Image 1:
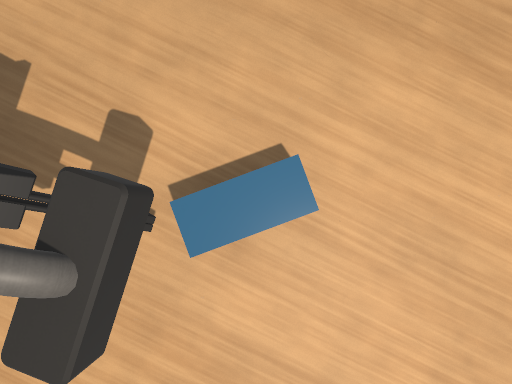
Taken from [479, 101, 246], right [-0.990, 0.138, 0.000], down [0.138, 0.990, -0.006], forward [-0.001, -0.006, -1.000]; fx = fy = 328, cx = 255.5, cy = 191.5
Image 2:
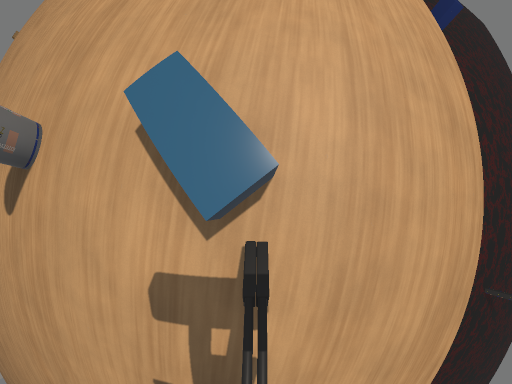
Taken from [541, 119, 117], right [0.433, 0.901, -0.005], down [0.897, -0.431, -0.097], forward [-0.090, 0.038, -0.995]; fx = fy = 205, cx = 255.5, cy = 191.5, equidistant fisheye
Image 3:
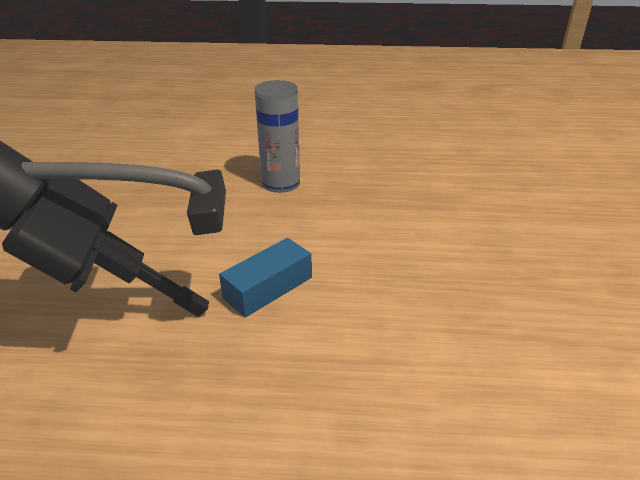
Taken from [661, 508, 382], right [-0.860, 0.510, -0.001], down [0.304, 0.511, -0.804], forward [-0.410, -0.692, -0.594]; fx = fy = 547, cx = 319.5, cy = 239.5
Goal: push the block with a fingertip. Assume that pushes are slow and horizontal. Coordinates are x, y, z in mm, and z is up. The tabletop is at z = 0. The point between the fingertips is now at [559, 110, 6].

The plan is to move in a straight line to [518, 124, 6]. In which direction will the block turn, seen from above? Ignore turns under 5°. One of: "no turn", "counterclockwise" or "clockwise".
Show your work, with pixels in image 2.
The push goes from [256, 249] to [246, 170].
In image 2, it goes mostly up.
The center of mass is at [195, 130]. Projected to the push's height, it's at [200, 137].
The push's line passes right of the center of mass.
Pushing up, right of the center of mass, turns it counterclockwise.
Answer: counterclockwise

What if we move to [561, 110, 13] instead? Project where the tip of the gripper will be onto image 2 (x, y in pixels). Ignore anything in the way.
[257, 254]

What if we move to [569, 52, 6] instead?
[176, 300]

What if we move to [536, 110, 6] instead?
[237, 210]
